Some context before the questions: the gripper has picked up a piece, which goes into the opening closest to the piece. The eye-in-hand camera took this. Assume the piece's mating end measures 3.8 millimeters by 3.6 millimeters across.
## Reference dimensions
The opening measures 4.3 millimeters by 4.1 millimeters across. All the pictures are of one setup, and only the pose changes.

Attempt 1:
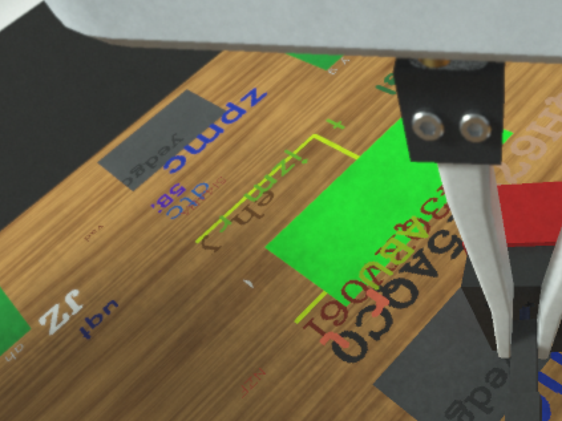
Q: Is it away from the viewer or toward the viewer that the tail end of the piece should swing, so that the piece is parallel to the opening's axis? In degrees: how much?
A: Away, 3°
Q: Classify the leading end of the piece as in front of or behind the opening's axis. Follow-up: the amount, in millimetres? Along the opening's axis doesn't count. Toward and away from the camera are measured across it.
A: In front, 3.5 mm

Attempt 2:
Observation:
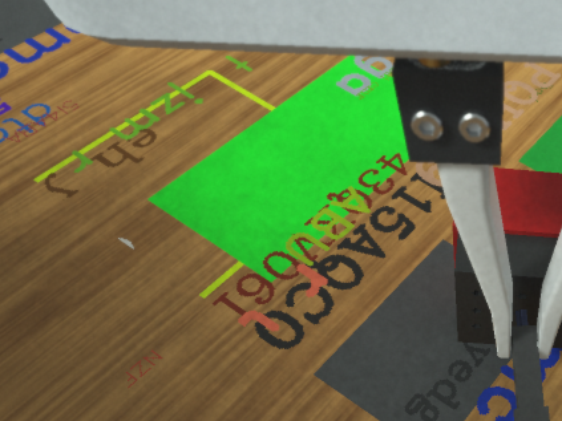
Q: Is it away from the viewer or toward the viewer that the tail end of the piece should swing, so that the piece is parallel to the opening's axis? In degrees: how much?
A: Toward, 15°
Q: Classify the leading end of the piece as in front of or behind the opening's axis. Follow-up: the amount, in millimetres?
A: 0.0 mm
